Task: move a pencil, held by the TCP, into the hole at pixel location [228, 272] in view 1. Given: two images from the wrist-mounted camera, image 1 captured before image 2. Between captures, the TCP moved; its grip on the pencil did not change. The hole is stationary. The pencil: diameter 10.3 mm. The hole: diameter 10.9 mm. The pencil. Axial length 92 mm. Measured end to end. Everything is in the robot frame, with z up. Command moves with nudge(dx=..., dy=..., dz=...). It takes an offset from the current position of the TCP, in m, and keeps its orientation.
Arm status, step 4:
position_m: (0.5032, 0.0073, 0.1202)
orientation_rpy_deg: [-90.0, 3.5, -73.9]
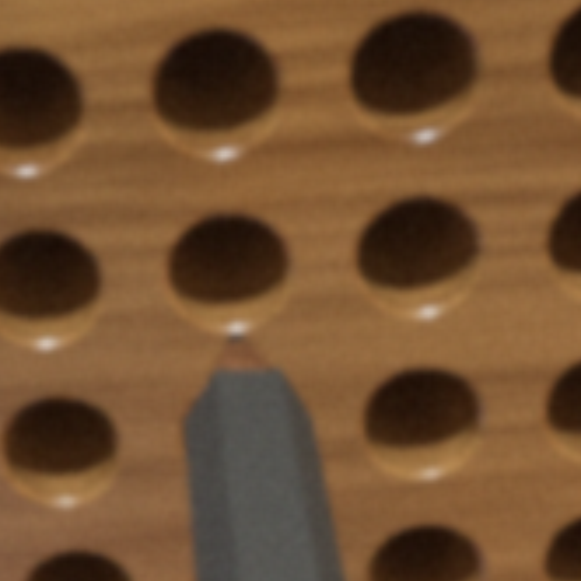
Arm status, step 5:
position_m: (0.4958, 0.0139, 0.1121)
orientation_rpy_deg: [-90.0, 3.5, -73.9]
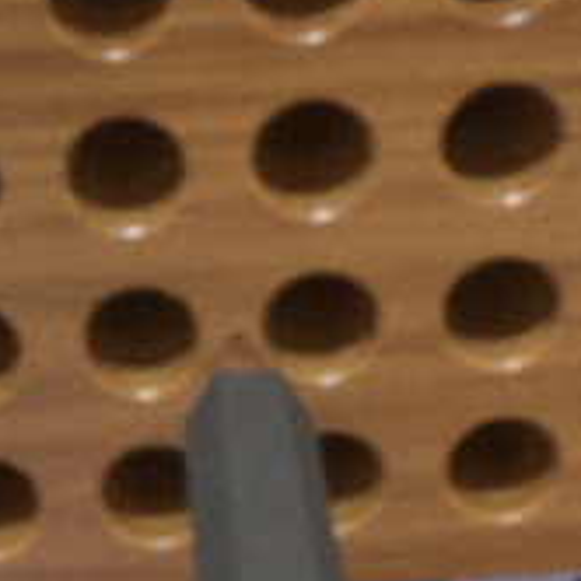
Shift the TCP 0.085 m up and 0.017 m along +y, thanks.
nudge(dx=0.0000, dy=0.0170, dz=0.0850)
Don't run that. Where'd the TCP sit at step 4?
(0.5032, 0.0073, 0.1202)
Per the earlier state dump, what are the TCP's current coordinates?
(0.4958, 0.0139, 0.1121)
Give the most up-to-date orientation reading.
[-90.0, 3.5, -73.9]
